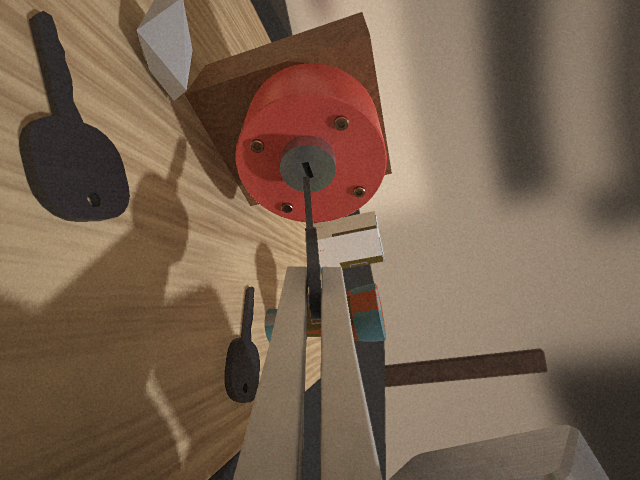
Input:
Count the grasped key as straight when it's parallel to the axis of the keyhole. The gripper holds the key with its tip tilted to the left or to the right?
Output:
The tip is tilted to the left.
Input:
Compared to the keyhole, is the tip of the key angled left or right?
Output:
Left.
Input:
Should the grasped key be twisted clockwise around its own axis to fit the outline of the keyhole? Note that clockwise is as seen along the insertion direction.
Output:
no
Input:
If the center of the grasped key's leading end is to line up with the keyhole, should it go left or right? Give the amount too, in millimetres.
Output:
right, 0.5 mm
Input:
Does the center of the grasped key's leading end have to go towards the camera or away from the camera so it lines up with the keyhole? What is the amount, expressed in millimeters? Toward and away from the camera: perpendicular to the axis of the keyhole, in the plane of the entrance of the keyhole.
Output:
away, 1.3 mm
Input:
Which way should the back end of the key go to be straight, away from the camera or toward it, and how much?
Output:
Toward the camera, 9 degrees.
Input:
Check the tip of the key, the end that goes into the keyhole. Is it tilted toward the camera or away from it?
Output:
Toward the camera
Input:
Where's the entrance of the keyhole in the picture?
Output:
[307, 170]
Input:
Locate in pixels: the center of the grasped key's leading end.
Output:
[305, 178]
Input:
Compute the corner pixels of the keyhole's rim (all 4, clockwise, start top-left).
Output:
[301, 163], [308, 161], [314, 177], [307, 178]
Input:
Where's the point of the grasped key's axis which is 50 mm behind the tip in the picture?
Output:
[314, 300]
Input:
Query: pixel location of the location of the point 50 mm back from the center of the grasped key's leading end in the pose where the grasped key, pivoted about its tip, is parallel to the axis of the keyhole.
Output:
[299, 286]
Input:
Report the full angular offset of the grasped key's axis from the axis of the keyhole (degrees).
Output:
11°
